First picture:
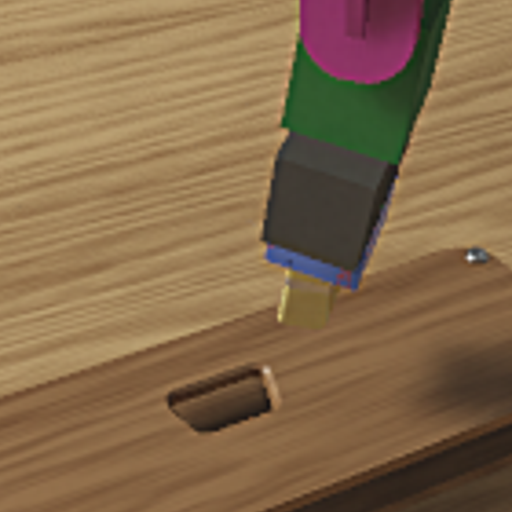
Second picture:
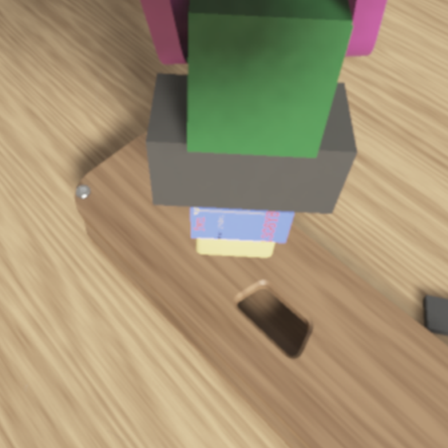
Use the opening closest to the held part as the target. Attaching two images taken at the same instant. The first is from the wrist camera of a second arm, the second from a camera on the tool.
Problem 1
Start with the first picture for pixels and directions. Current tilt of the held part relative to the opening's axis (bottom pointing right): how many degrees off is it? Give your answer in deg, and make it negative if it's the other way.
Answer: -1
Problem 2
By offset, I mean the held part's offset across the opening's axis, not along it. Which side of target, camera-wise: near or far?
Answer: Far.
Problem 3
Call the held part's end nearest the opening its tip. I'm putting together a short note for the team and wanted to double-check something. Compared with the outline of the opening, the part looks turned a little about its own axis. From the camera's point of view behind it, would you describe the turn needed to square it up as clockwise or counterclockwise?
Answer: Clockwise
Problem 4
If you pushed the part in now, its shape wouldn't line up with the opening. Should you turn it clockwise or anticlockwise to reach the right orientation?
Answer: Turn it clockwise.
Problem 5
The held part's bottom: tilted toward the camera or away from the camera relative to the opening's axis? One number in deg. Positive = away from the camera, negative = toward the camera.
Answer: +2
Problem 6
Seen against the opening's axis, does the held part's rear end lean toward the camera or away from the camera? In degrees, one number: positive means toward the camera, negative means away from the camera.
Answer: +2
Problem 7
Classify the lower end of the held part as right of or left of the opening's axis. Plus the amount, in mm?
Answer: 13.7 mm right
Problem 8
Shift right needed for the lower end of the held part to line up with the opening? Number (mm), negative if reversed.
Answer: -13.7
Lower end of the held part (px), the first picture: (313, 296)
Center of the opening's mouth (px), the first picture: (227, 399)
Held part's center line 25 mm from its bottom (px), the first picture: (333, 209)
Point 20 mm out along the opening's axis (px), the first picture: (237, 334)
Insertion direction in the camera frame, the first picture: [-0.07, 0.75, 0.66]
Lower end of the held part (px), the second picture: (233, 240)
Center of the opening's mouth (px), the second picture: (275, 315)
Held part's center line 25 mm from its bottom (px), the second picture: (240, 187)
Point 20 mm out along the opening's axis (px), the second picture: (283, 288)
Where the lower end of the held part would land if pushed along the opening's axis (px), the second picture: (230, 276)
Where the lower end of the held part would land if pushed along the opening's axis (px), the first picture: (298, 372)
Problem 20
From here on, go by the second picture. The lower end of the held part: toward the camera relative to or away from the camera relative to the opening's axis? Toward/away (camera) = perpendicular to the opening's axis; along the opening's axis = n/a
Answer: Away
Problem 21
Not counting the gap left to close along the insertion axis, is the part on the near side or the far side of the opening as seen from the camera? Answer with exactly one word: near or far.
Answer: far
